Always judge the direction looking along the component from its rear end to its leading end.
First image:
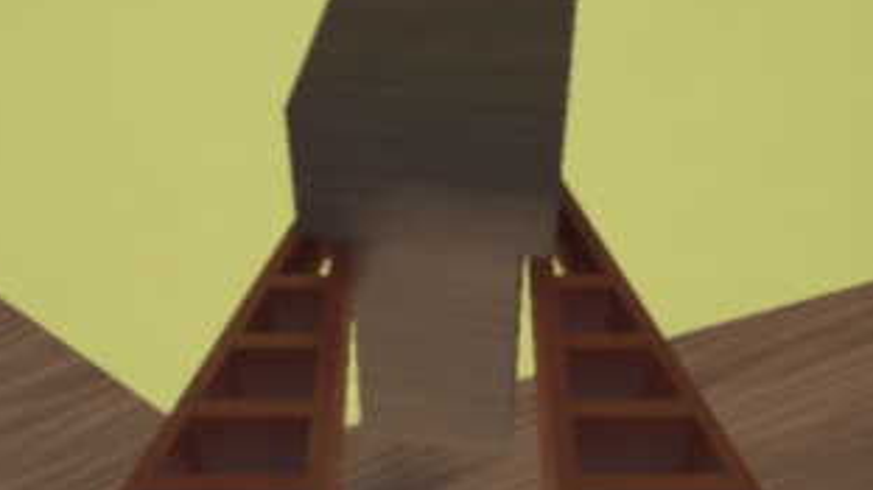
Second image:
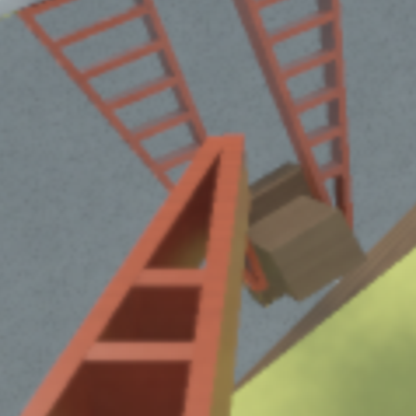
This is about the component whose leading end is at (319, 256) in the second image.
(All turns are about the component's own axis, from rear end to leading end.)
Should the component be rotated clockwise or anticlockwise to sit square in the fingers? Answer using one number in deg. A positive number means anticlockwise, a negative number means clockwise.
8
